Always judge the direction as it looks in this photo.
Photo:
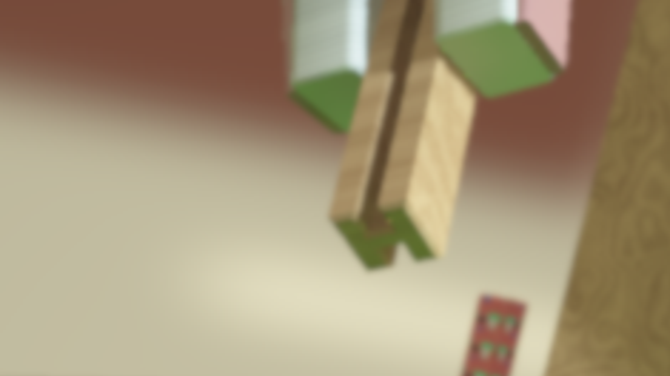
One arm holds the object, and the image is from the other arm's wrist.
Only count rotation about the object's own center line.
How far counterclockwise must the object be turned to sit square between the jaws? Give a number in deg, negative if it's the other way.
0

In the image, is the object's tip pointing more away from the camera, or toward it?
toward

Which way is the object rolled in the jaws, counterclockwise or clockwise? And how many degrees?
0 deg
